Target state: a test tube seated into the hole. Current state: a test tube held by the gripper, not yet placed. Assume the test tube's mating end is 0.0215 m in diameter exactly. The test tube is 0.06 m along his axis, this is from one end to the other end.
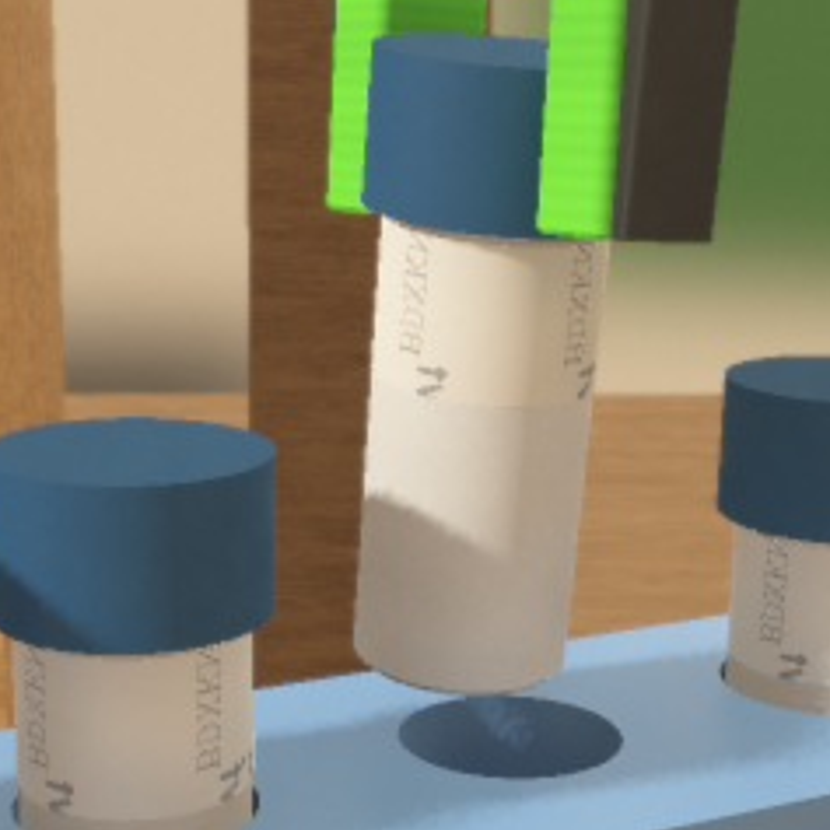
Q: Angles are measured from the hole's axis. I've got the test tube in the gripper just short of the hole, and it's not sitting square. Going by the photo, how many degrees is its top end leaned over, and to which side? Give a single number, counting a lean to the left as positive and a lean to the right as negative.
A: -3°
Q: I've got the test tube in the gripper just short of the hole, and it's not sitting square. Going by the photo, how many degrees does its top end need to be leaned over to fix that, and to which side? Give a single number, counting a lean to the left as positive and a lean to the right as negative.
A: 3°
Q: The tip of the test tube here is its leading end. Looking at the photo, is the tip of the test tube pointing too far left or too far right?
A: It's pointing too far left.
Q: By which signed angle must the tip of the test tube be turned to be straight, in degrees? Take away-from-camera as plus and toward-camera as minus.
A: -3°
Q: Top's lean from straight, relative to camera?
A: 3° toward the camera.
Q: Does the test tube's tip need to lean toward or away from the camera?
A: It needs to lean toward the camera.
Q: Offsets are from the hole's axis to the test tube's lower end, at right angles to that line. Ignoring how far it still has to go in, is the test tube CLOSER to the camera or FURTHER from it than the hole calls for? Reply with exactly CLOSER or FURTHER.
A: FURTHER
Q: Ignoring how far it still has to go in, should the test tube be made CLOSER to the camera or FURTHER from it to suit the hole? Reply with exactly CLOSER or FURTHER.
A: CLOSER
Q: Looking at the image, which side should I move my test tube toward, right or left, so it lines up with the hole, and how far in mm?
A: Right, 5.5 mm
